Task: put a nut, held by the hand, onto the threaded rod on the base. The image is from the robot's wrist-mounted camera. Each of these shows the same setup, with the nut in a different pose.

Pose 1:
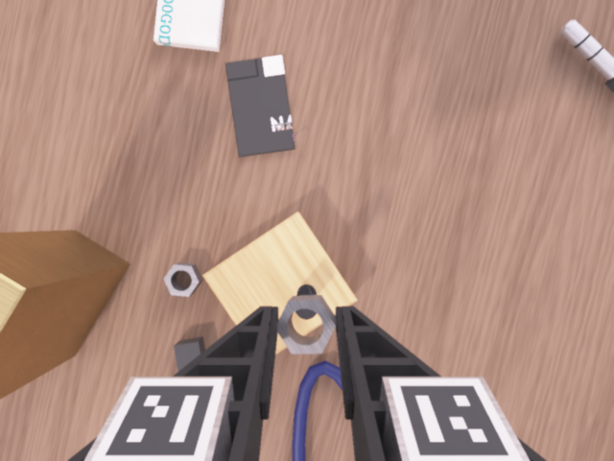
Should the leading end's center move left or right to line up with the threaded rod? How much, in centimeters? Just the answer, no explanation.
Left, 0.1 cm
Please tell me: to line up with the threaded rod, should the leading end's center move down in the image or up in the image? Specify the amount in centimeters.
Down, 0.4 cm
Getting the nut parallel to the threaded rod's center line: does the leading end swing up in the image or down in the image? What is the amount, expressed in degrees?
Up, 1 degree
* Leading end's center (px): [308, 320]

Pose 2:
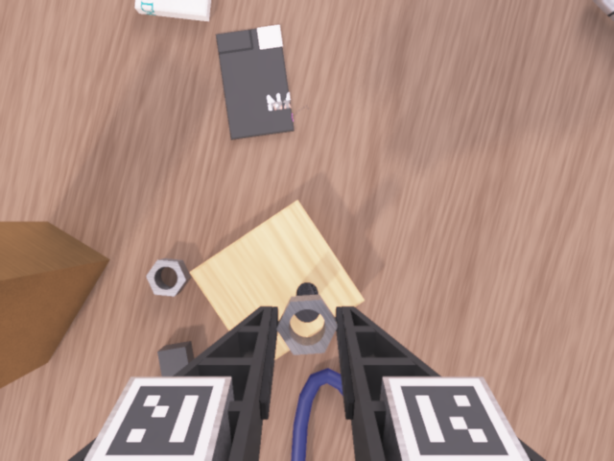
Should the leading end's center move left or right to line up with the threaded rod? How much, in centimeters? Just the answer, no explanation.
0.0 cm
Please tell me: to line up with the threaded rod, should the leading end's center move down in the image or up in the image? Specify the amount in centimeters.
0.0 cm
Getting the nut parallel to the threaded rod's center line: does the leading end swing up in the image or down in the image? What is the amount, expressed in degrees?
0 degrees
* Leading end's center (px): [307, 319]

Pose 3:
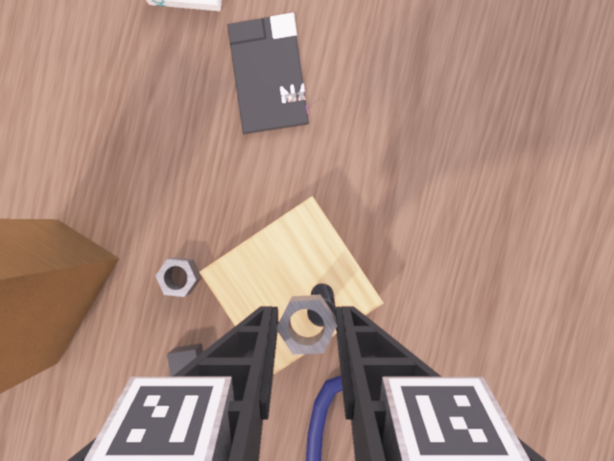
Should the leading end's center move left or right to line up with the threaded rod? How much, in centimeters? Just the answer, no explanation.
Right, 0.4 cm
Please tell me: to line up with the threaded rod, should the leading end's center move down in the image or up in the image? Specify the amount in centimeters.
Up, 0.1 cm
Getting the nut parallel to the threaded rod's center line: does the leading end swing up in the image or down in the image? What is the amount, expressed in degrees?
0 degrees
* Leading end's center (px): [307, 319]

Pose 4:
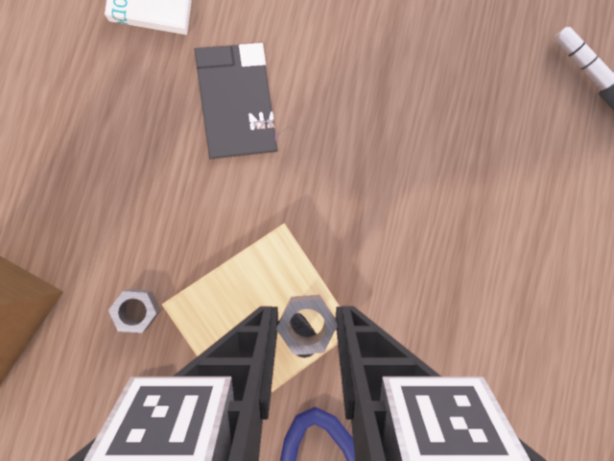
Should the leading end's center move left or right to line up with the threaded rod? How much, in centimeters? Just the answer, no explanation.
0.0 cm
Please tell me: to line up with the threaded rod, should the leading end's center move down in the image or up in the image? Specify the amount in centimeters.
Down, 0.6 cm
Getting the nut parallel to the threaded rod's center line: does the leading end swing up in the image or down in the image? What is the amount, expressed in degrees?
Down, 4 degrees
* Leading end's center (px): [307, 319]

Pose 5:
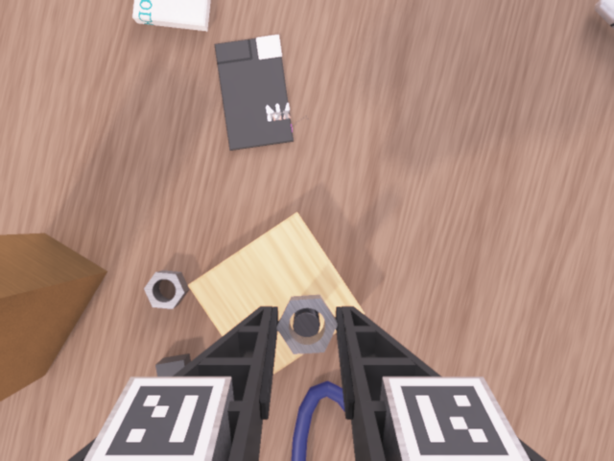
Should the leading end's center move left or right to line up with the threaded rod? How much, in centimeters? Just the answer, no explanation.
0.0 cm
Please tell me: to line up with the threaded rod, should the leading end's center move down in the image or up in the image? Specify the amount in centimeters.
Down, 0.4 cm
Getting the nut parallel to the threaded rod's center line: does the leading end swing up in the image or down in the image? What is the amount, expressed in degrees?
Up, 2 degrees
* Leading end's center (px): [307, 320]

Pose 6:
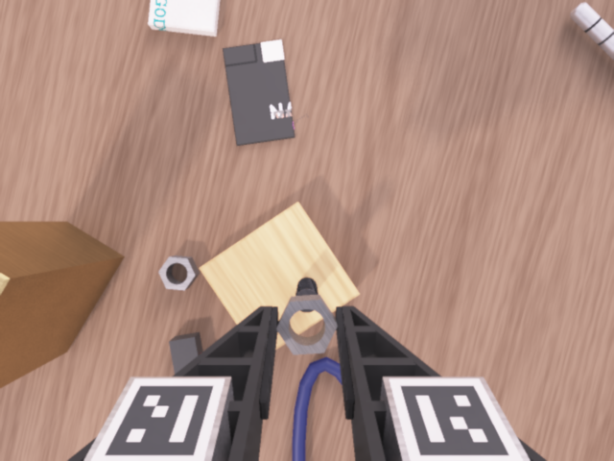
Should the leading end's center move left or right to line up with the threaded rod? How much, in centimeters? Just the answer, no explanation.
0.0 cm
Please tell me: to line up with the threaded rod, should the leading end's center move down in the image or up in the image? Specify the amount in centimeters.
0.0 cm
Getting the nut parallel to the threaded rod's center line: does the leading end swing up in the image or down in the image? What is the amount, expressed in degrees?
0 degrees
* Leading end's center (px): [307, 319]

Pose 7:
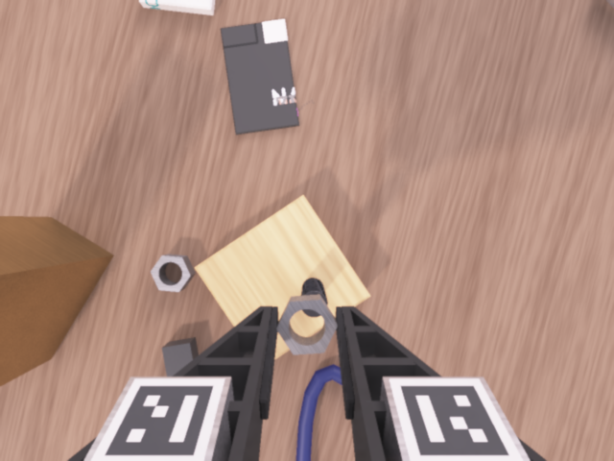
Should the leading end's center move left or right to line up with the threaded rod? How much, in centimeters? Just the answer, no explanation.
Right, 0.2 cm
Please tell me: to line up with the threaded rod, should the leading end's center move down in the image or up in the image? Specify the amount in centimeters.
Up, 0.2 cm
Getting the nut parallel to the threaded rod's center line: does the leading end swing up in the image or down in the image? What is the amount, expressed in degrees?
0 degrees
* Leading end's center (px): [307, 319]

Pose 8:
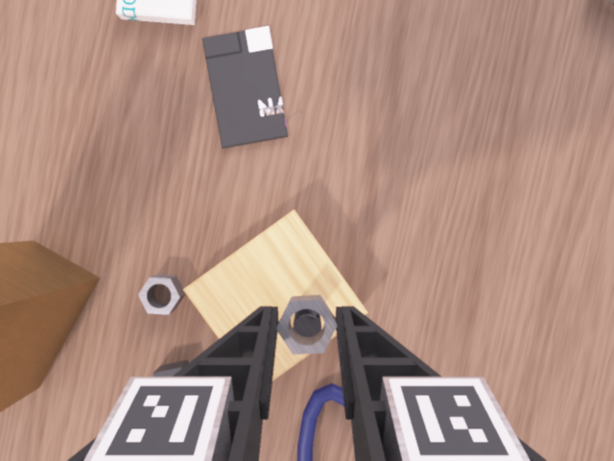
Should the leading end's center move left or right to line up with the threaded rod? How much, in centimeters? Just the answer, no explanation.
0.0 cm
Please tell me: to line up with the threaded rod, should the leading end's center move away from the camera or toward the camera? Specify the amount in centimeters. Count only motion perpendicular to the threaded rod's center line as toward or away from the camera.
Away, 0.4 cm
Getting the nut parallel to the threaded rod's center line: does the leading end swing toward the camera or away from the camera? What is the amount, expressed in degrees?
Toward, 1 degree
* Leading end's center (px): [307, 320]
